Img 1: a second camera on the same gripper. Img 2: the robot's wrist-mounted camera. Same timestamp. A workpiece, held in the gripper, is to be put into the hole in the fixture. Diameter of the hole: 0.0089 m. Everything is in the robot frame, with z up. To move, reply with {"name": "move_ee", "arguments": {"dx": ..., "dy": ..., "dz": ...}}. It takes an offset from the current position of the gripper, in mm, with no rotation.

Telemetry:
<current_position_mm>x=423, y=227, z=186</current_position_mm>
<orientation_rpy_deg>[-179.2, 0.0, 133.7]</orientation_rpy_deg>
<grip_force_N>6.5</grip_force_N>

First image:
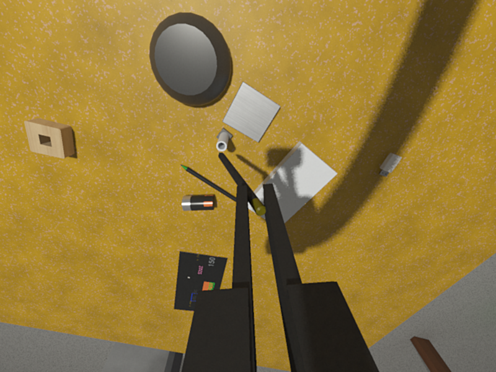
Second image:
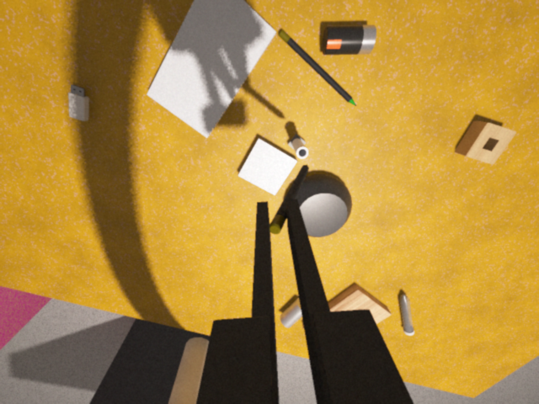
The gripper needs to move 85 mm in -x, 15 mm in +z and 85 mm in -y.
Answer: {"name": "move_ee", "arguments": {"dx": -85, "dy": -85, "dz": 15}}
